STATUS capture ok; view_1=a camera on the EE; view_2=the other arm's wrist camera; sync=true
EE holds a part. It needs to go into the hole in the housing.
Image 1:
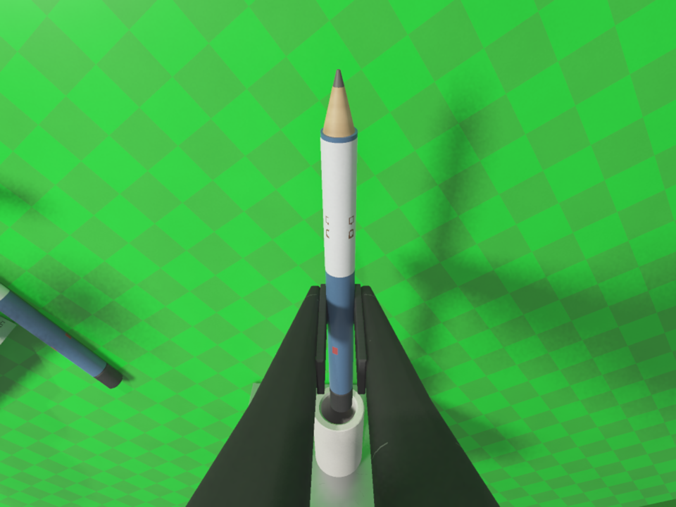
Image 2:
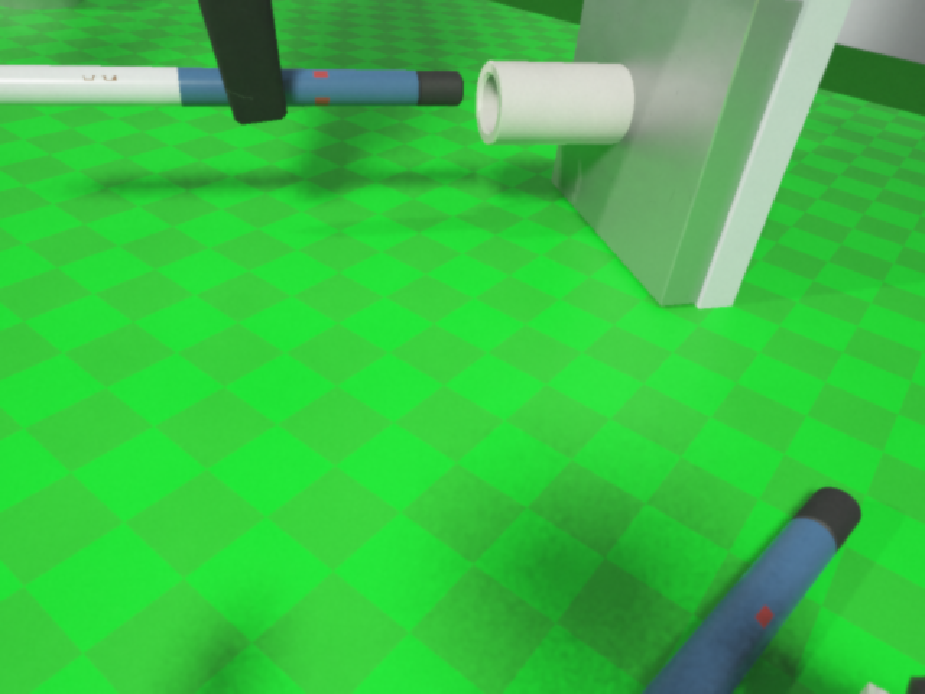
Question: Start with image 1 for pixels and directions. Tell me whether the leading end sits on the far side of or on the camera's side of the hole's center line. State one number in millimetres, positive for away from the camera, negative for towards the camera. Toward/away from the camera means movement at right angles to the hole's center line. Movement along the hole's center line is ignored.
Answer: -3.9
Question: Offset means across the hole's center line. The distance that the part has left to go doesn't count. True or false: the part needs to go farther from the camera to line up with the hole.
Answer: True
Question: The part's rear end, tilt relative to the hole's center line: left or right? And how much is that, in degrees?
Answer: Left, 0.4 deg
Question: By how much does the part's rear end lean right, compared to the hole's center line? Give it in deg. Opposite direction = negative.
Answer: -0.4
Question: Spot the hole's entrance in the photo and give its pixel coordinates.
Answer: (338, 406)
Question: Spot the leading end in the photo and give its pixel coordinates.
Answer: (341, 403)
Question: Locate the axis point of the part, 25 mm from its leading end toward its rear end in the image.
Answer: (341, 367)
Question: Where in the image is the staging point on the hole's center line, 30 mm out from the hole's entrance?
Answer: (338, 365)
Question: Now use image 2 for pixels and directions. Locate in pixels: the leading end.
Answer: (460, 88)
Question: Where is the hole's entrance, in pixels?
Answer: (488, 103)
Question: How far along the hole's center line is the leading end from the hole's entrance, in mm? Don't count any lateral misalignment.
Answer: 8.7 mm
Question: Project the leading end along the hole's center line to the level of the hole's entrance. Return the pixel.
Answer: (488, 89)
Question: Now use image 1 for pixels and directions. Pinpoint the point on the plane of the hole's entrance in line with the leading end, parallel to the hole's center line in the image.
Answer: (341, 414)
